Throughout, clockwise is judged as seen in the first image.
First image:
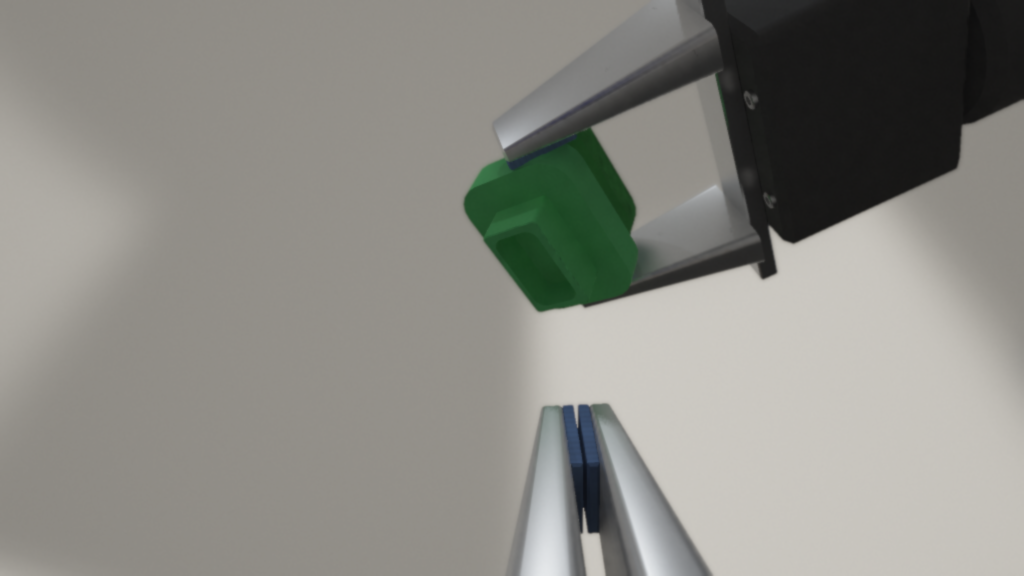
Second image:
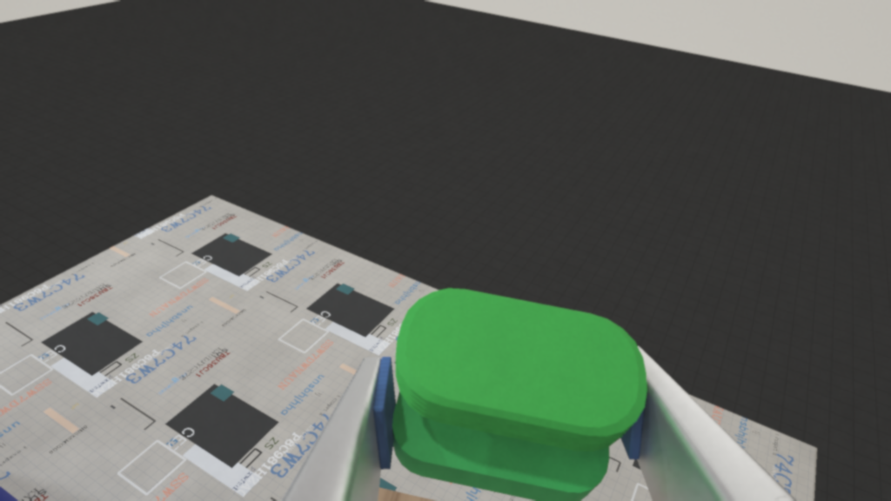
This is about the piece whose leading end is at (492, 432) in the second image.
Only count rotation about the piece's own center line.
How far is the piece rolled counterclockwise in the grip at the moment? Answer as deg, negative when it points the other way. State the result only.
12
